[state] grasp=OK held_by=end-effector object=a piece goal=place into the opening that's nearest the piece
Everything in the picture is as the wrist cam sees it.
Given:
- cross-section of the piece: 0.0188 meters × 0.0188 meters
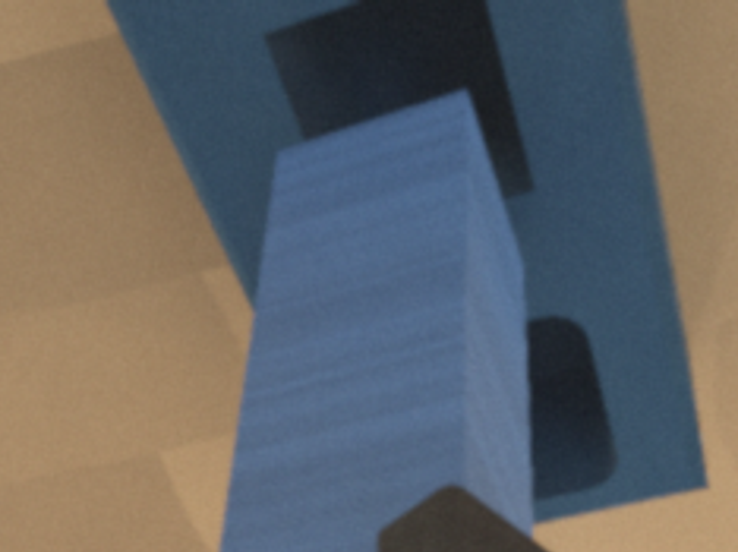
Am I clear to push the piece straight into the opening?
No. Swing the piece's back end 4.3° left and 7.9° closer to the camera, pivoting on its tip. Move the piece 1.7 mm left and 7.0 mm closer to the camera. Then guide it straight in.
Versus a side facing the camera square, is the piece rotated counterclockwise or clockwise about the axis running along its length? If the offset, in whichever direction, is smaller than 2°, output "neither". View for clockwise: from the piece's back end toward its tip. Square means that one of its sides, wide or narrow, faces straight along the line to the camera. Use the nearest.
counterclockwise
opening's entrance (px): [404, 115]
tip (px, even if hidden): [406, 206]
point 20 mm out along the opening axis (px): [386, 212]
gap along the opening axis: 3.2 mm
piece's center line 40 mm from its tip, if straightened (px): [365, 445]
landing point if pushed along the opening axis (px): [408, 192]
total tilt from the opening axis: 9.0°
